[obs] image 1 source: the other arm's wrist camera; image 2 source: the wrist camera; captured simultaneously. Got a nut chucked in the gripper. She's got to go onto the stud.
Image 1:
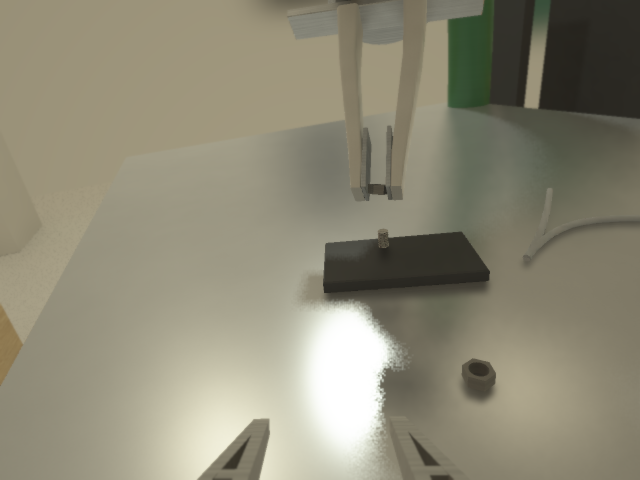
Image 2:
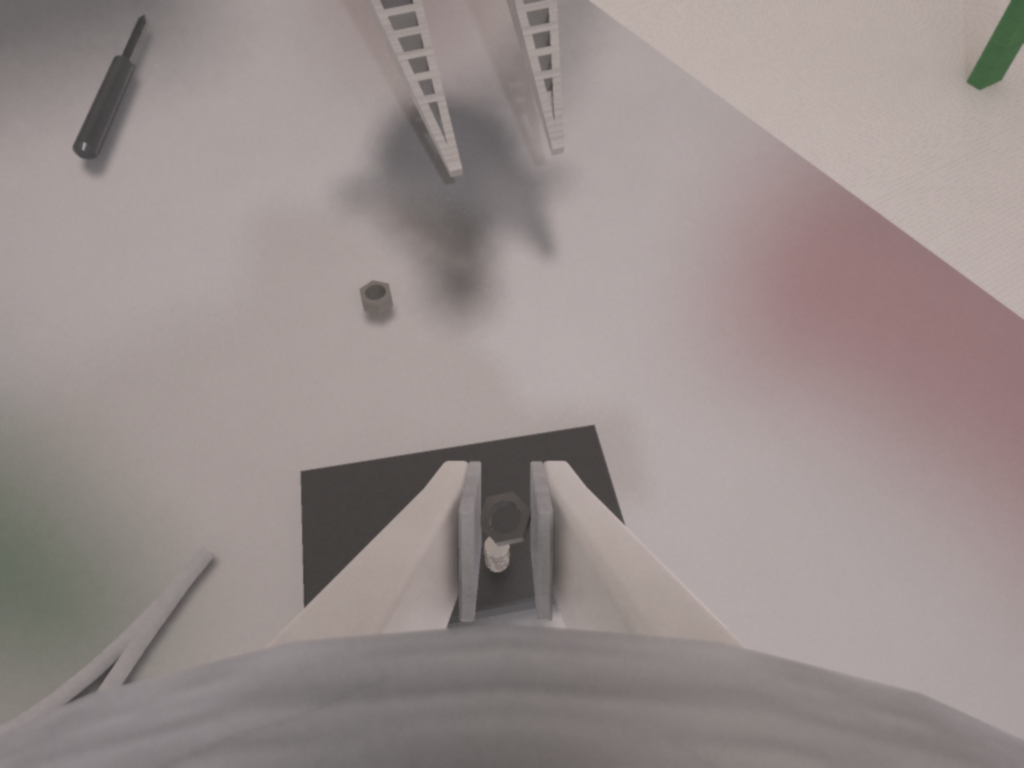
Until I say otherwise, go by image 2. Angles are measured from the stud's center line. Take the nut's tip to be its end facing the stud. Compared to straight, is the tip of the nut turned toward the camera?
No

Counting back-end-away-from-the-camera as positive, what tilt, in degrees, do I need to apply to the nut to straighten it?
14.8 degrees

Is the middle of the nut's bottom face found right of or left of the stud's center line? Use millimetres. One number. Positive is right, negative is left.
+2.3

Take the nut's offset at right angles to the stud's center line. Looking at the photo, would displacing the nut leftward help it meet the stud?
Yes

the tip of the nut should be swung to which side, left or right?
left

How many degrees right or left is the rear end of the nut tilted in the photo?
6.3° left.

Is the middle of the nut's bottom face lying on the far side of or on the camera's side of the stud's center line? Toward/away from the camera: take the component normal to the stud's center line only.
camera's side

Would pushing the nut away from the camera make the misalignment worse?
No

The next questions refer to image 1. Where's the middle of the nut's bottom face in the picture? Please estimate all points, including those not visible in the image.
(377, 193)

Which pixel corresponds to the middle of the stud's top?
(382, 230)

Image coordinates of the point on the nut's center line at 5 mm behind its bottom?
(378, 184)

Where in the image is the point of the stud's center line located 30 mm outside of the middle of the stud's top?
(380, 179)

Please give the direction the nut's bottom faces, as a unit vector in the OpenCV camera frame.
[-0.05, 0.98, 0.21]

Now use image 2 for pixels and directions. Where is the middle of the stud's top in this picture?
(496, 545)

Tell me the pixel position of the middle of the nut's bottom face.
(507, 521)

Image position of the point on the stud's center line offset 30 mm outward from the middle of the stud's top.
(495, 484)

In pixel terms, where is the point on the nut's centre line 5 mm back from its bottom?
(504, 516)

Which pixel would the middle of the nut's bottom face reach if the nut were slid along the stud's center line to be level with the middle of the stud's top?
(506, 560)

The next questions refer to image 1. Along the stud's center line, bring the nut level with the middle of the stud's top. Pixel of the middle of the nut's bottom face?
(379, 228)

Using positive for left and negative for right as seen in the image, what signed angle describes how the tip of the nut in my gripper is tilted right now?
7.6°

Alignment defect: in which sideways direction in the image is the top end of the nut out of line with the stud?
Right
